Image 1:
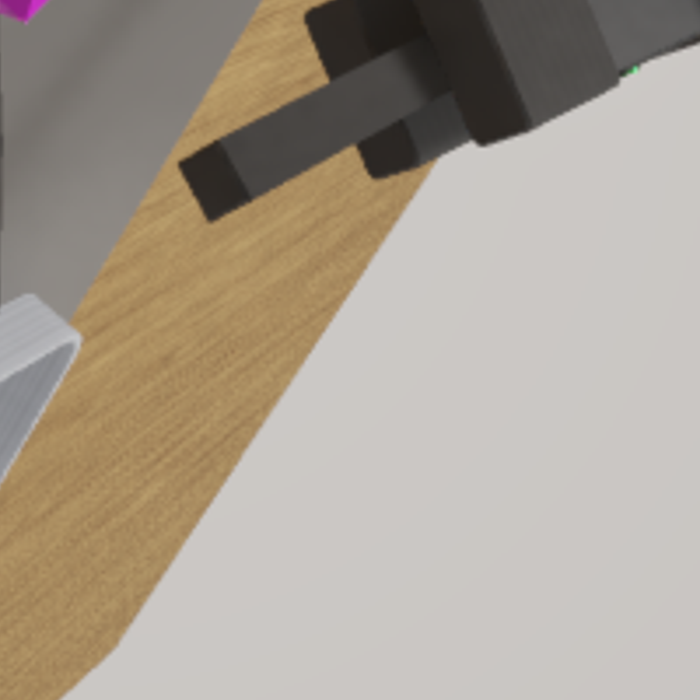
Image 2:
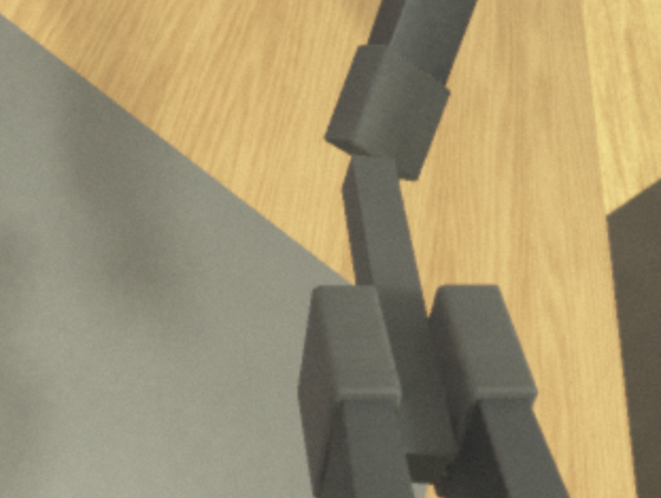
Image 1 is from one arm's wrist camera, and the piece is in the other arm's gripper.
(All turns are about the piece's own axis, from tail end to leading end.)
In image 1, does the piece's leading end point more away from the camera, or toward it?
toward
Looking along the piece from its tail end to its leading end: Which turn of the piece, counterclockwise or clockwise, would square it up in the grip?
counterclockwise
